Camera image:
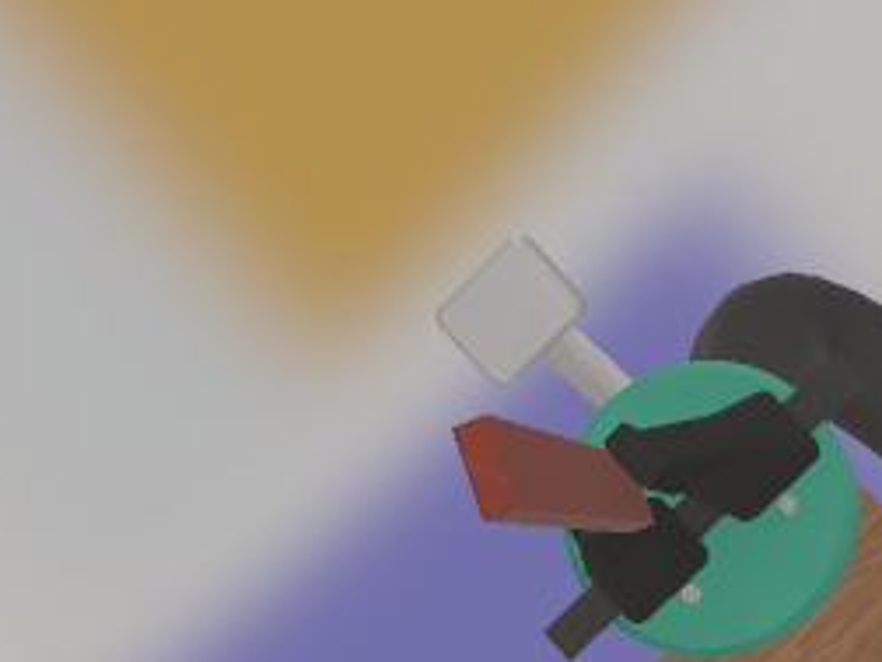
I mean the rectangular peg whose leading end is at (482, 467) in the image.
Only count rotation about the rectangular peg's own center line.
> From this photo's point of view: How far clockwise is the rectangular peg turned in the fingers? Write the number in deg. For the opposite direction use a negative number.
23
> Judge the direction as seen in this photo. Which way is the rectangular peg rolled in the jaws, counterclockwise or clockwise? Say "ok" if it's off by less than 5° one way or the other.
Clockwise
